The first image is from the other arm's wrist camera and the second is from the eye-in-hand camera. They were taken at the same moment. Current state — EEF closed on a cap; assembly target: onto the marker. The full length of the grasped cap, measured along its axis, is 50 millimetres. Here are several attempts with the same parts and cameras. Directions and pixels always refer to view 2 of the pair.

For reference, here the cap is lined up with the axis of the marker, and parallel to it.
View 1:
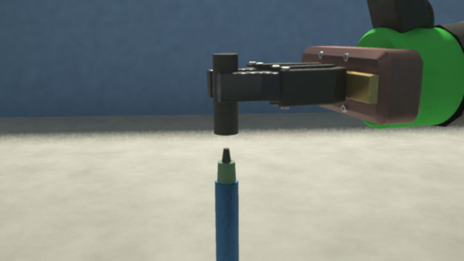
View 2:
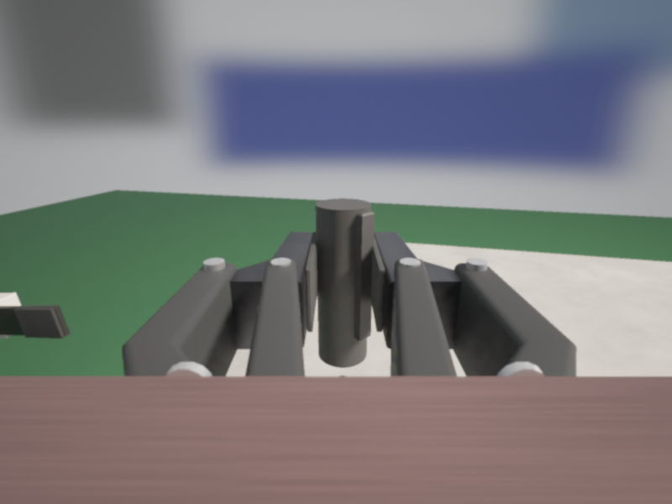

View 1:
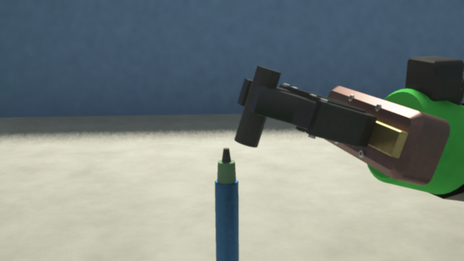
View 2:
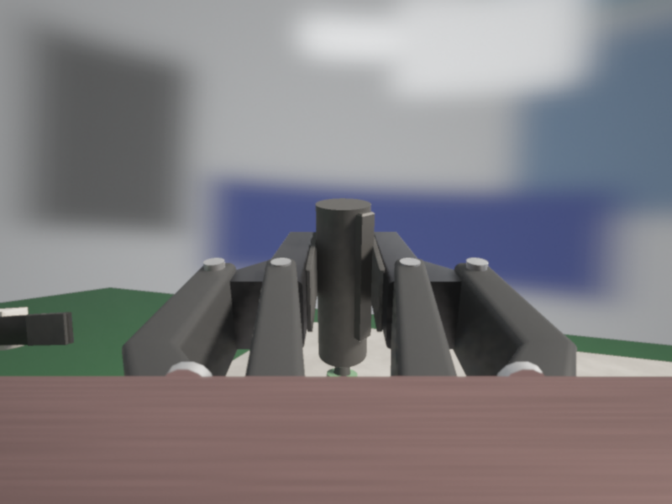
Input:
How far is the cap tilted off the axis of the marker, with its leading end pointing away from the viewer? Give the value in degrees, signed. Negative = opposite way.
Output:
17
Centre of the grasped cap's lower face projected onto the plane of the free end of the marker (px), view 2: [342, 360]
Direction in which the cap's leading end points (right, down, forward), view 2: [0.00, 0.95, 0.31]

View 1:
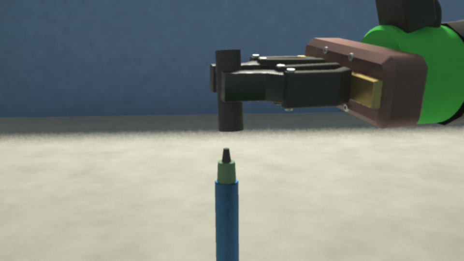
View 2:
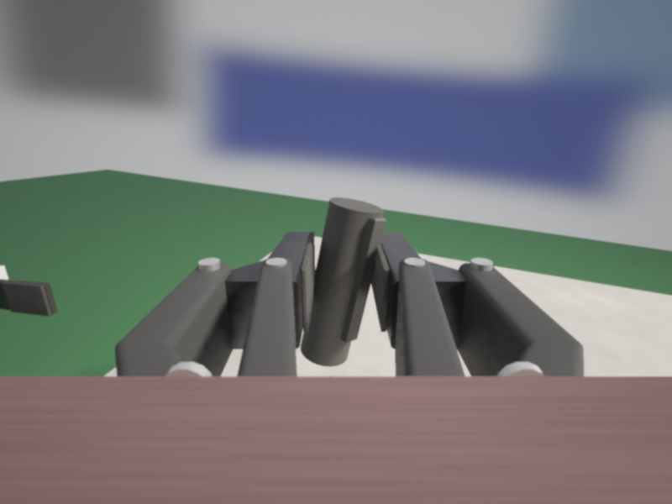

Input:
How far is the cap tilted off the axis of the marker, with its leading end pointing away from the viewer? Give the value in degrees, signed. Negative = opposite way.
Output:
0
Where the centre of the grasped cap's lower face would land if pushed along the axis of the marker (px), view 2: [320, 382]
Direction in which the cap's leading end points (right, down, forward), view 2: [-0.20, 0.93, 0.30]
